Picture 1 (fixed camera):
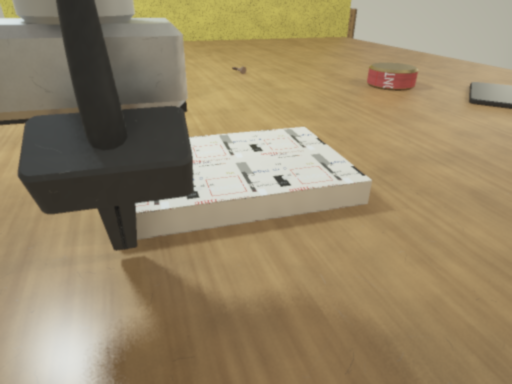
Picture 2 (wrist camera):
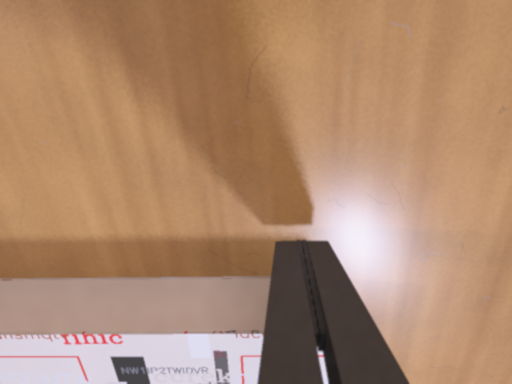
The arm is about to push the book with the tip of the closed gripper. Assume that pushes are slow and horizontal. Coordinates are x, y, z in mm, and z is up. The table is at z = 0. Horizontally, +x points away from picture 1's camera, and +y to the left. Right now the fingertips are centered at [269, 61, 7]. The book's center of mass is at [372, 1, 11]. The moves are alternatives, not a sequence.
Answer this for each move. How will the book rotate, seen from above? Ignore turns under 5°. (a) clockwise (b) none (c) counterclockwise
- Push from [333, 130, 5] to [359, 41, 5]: b
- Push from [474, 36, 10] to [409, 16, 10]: b
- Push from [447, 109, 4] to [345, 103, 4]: c
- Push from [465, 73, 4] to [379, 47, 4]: c
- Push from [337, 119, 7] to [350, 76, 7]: b
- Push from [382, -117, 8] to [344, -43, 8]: a
